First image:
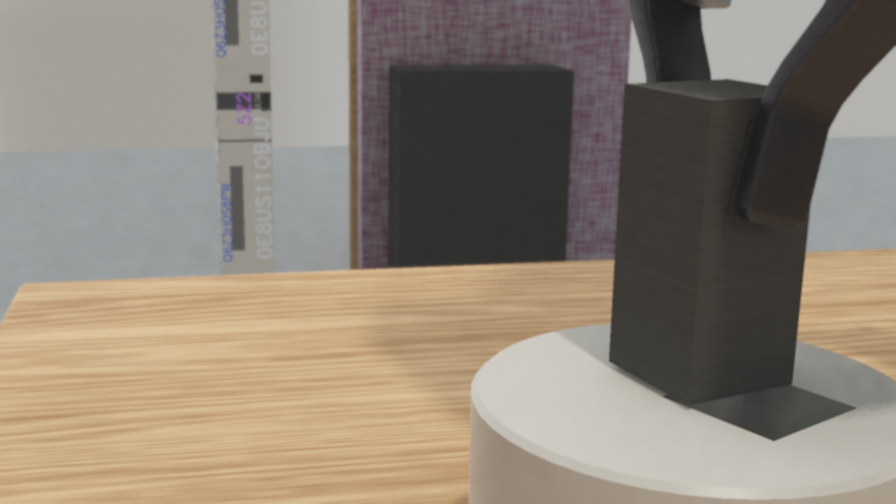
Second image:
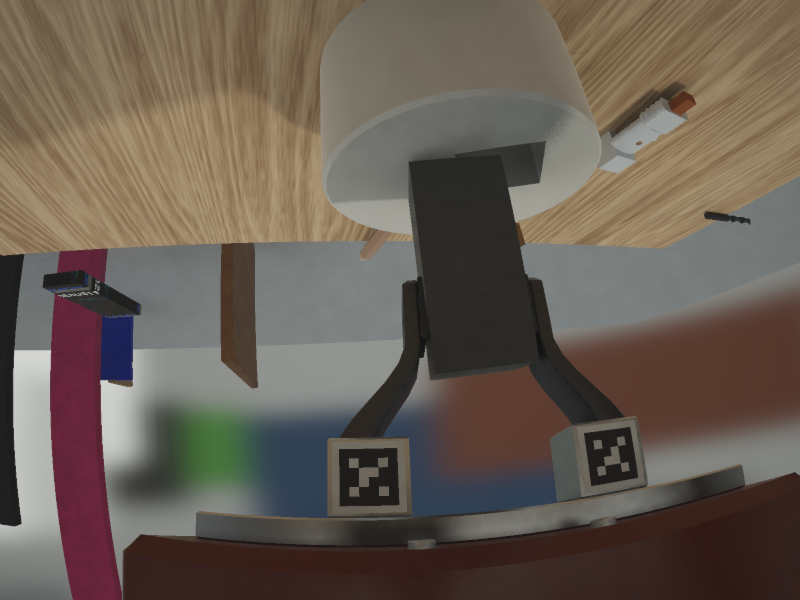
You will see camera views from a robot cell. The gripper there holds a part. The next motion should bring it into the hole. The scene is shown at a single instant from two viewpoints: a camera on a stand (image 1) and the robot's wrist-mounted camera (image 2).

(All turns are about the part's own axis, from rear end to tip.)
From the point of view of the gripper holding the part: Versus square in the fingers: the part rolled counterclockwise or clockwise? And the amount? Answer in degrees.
2° counterclockwise
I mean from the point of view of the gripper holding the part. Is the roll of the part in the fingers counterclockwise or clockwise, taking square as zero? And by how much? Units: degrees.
2° counterclockwise
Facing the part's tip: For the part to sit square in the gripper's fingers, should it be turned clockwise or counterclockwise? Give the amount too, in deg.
2° counterclockwise
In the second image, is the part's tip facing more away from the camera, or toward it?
away
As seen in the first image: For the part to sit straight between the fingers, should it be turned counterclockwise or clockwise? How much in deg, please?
2° clockwise
